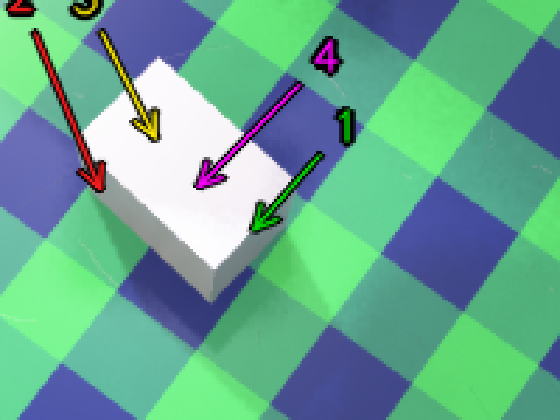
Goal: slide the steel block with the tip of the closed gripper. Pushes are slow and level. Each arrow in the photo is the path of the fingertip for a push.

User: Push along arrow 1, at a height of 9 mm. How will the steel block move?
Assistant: It slides, and turns clockwise by about 25° (seen from above).
